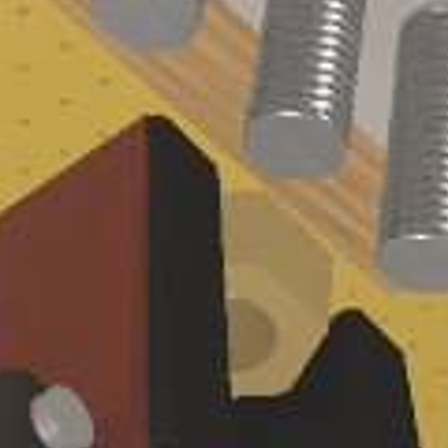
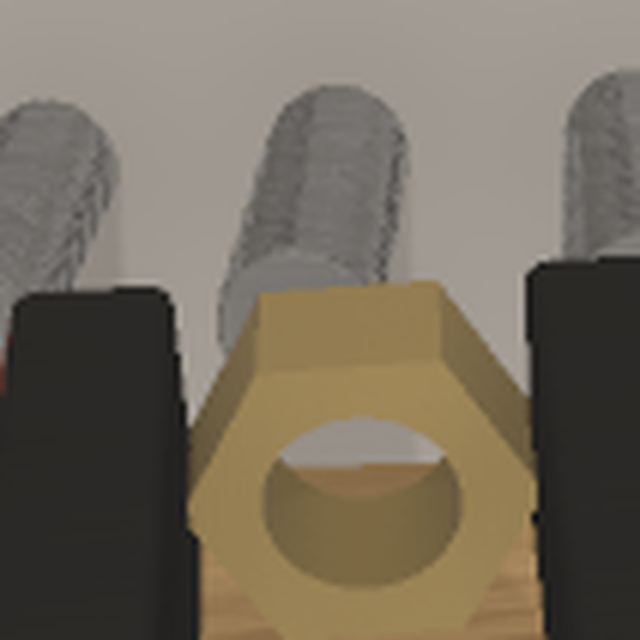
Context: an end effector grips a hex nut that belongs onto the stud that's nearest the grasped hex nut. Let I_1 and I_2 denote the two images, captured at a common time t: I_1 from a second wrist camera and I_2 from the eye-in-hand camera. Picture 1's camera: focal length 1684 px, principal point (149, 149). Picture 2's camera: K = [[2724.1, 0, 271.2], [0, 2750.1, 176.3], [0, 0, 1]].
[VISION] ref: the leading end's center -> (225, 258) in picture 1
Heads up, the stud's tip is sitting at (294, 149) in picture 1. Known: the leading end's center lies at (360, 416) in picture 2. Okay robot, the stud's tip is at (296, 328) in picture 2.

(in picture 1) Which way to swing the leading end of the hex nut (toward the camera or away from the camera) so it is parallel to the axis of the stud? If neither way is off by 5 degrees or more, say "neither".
Toward
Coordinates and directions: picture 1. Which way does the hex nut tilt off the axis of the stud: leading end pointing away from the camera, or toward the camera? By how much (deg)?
Away, 8 degrees
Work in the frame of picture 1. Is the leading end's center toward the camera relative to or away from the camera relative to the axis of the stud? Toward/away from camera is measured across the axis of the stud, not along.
Toward
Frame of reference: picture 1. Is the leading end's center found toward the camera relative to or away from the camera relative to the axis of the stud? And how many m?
Toward, 0.0032 m
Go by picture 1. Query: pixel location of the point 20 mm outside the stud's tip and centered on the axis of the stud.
(272, 296)
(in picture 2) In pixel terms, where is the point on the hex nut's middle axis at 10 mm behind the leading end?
(362, 503)
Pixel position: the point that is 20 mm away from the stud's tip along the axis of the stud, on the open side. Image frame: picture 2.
(267, 452)
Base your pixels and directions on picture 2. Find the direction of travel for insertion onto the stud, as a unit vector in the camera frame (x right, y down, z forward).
[0.10, -0.34, 0.93]
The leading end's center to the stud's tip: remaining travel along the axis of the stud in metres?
0.0185 m
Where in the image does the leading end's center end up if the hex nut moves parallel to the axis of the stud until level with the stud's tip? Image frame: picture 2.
(379, 304)
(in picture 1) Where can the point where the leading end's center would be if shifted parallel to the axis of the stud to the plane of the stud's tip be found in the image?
(248, 122)
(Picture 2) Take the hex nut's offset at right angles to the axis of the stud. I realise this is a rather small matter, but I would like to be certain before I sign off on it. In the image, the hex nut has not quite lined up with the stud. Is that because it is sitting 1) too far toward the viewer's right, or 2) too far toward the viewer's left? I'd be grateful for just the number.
1
